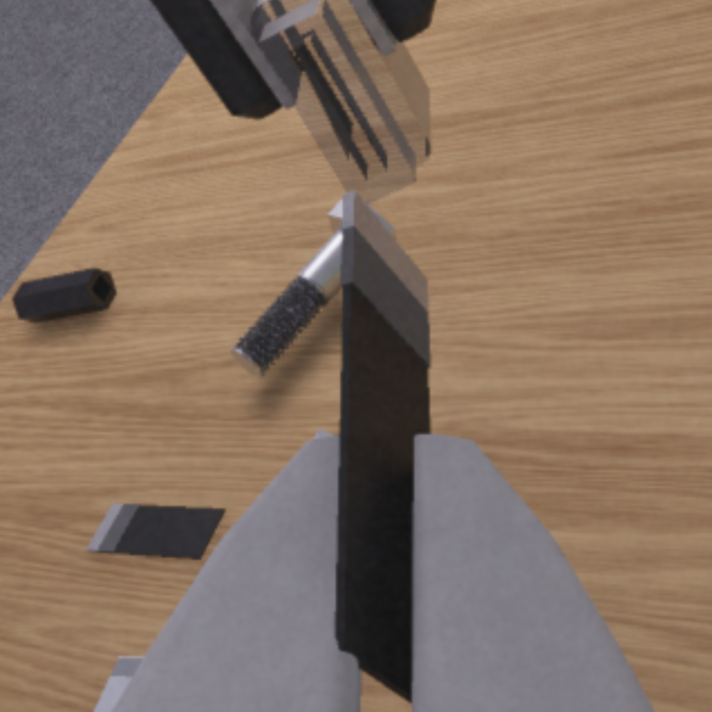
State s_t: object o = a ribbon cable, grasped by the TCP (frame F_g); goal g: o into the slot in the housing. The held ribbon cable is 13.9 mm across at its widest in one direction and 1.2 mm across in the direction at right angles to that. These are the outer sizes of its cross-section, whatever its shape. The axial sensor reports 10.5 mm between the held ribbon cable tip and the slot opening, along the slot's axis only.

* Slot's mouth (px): [339, 114]
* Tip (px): [386, 238]
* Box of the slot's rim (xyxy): [289, 43, 386, 182]
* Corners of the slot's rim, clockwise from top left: [289, 53], [310, 43], [386, 172], [366, 182]
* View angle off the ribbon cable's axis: 49 deg
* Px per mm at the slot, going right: 10.6
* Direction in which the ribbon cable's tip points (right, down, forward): [-0.03, -0.73, 0.68]
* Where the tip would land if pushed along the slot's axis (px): [389, 186]
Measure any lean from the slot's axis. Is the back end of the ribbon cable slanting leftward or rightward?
It slants rightward.
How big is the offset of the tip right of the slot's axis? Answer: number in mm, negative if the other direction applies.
6
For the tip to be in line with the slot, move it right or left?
Left
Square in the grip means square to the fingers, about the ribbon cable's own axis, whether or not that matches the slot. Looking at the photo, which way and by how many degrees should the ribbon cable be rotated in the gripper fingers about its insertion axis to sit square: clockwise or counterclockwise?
clockwise, 27°
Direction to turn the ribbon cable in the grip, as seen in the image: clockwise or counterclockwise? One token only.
clockwise
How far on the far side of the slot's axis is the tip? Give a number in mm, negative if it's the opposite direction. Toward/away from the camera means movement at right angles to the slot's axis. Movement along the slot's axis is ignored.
7
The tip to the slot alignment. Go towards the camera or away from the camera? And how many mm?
Towards, 7 mm
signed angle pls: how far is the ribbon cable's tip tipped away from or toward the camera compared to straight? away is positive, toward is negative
-20°
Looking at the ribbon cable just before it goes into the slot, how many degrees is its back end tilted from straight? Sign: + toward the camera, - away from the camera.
-20°
